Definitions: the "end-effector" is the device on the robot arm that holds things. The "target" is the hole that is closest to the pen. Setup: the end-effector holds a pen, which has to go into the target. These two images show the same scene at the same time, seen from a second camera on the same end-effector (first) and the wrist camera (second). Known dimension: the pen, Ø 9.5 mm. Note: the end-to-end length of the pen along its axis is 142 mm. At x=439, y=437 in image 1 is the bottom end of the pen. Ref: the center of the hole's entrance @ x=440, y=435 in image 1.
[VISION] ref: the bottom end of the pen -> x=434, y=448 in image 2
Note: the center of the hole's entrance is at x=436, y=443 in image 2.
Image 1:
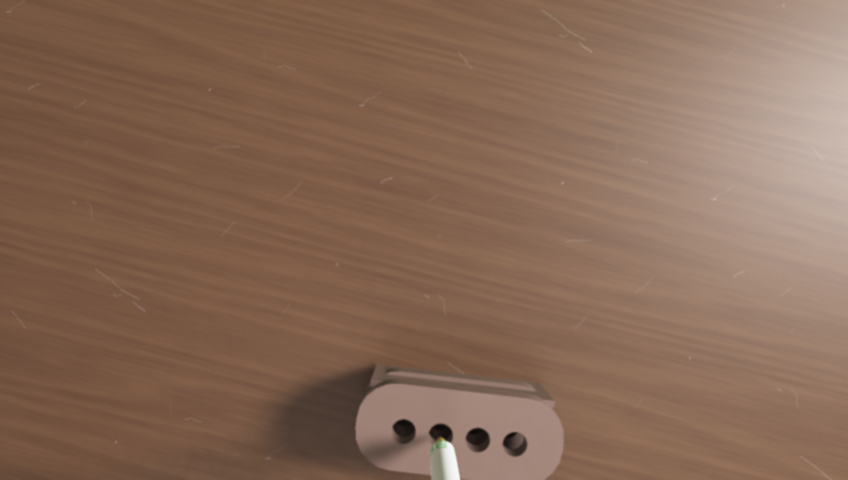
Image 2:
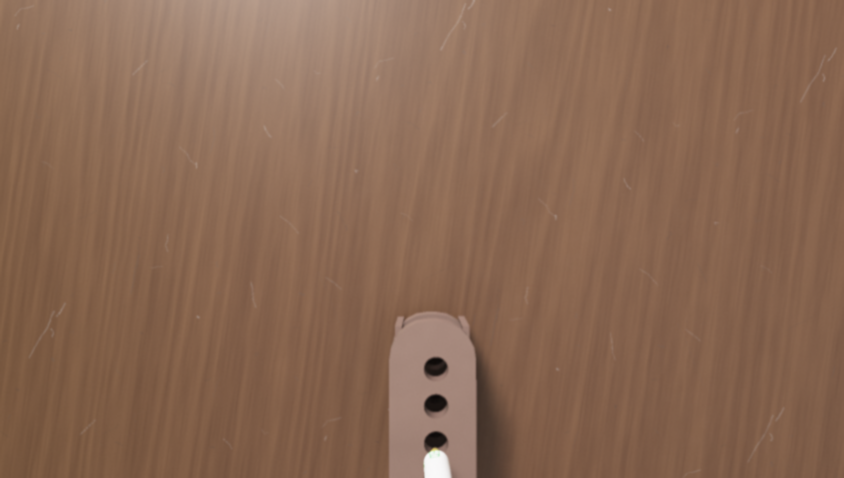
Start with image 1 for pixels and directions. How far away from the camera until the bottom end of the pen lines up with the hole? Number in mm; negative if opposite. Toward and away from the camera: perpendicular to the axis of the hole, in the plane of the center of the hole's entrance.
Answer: 0.8

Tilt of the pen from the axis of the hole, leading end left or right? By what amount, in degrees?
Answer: 1° left

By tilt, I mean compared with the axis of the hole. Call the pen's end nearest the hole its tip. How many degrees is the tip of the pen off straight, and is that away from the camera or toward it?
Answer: 2°, toward the camera

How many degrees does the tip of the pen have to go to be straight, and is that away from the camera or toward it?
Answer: 2°, away from the camera
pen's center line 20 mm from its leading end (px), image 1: x=442, y=458
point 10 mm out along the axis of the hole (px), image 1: x=441, y=445
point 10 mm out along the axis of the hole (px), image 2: x=436, y=453
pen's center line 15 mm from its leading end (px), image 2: x=436, y=463
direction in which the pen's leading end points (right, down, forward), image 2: [-0.02, 0.03, 1.00]
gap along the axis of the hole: 3.7 mm
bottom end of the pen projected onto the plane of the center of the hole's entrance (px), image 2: x=434, y=444
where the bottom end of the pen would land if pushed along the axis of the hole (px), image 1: x=439, y=434
